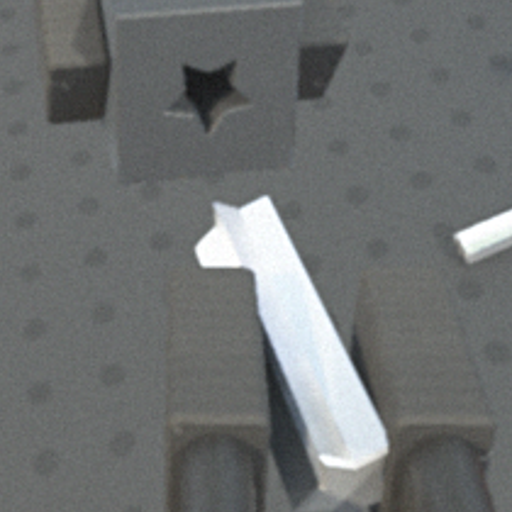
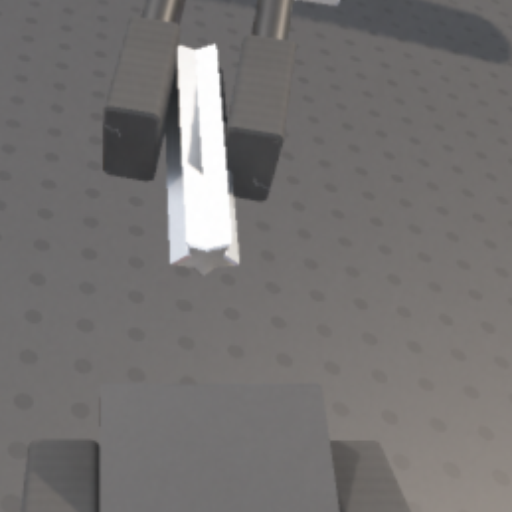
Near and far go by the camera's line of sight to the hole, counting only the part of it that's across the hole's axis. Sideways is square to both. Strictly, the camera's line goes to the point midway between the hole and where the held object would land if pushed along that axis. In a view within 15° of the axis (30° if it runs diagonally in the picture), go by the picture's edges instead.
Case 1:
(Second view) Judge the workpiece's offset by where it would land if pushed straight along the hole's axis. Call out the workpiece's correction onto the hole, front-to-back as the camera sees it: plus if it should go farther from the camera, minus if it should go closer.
-3.3 mm
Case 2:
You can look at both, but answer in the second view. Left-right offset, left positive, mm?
-2.4 mm
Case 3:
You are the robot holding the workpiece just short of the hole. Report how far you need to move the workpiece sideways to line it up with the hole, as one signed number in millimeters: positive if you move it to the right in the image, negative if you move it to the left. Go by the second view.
-2.4 mm
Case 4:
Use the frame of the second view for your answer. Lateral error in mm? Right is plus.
2.4 mm
